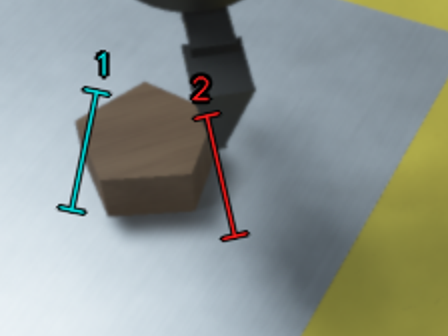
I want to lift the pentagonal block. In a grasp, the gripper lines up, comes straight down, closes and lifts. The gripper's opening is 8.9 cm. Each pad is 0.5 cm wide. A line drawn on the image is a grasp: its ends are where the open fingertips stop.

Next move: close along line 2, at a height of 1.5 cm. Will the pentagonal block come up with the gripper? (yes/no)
no
